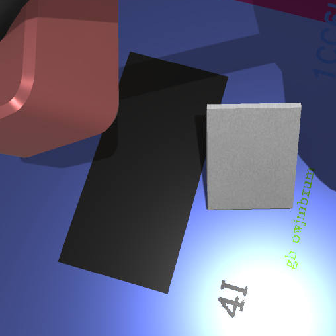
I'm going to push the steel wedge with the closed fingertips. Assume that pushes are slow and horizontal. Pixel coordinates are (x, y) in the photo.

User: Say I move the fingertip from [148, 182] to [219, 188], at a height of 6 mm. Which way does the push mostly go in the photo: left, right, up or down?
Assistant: right

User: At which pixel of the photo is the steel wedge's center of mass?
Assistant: [249, 149]

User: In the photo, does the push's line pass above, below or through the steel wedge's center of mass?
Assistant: Below it

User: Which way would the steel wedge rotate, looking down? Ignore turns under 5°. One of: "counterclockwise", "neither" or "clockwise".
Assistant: counterclockwise
